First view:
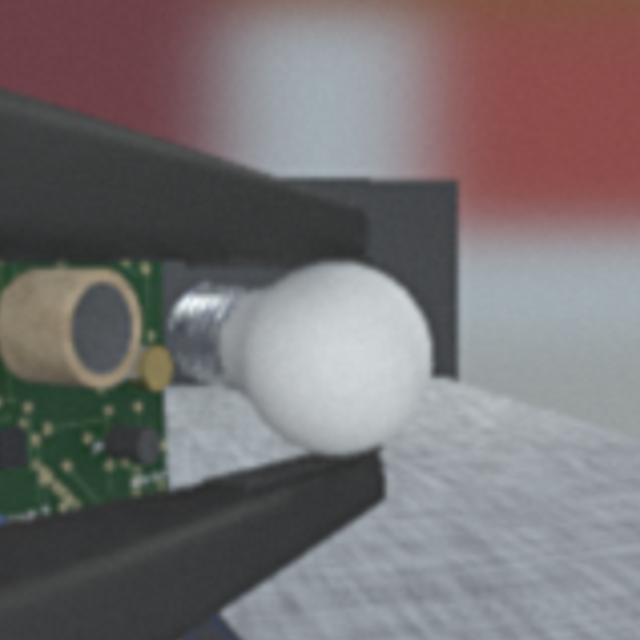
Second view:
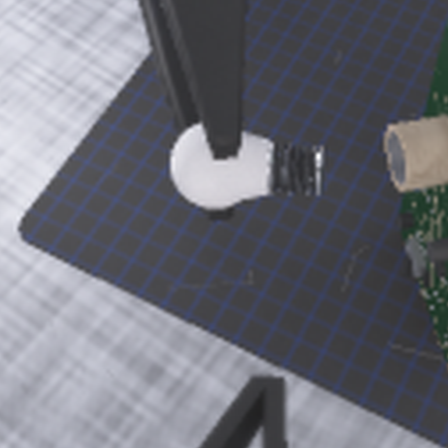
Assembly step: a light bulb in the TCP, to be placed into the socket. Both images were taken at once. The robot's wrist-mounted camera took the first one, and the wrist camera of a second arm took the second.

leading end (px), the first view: (205, 332)
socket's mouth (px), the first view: (102, 328)
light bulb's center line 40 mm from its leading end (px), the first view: (398, 370)
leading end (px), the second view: (323, 171)
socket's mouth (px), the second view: (396, 158)
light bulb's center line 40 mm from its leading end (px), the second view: (174, 162)
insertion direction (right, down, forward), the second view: [0.98, -0.17, 0.13]
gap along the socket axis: 20.3 mm
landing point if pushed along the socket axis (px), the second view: (396, 158)
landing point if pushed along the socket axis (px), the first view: (102, 328)

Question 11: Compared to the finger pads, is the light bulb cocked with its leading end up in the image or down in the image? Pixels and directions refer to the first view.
up

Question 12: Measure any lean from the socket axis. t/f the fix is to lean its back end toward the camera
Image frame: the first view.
false

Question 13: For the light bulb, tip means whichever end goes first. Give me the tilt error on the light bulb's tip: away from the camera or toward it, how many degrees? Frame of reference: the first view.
Away from the camera, 18.7°

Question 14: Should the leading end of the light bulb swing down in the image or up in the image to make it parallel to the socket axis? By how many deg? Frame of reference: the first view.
down, 5.5 degrees

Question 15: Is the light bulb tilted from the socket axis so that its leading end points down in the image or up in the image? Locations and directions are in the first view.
up

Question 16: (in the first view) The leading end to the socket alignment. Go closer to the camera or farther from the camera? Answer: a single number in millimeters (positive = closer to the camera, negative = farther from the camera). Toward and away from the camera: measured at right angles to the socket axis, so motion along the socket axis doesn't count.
0.0
